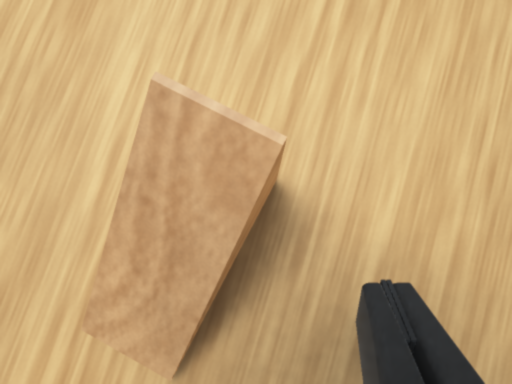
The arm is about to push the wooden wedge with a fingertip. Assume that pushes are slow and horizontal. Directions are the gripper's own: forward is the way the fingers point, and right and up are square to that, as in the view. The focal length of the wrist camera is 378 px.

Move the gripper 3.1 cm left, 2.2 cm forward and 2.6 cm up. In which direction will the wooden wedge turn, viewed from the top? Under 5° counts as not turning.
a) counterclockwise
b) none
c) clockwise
a

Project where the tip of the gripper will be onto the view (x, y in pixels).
(254, 166)

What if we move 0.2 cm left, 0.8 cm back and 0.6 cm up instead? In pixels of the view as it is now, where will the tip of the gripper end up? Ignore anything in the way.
(388, 307)

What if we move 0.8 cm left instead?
(346, 300)
